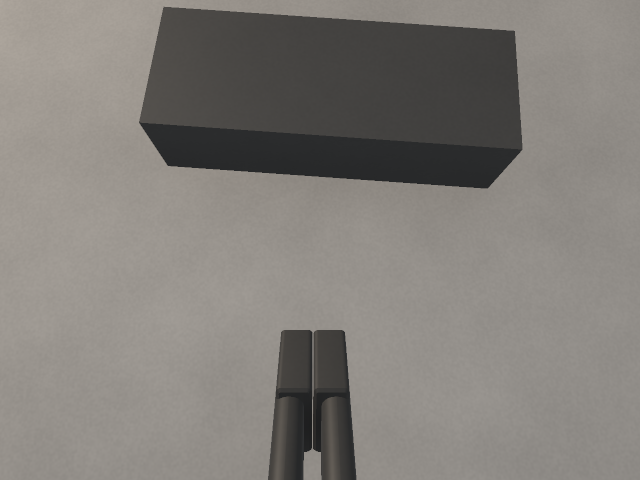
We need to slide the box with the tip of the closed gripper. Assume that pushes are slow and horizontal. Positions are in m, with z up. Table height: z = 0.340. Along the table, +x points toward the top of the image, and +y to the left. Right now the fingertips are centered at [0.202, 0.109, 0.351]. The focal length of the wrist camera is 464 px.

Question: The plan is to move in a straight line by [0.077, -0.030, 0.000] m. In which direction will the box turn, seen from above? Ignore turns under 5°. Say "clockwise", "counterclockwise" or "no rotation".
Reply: counterclockwise
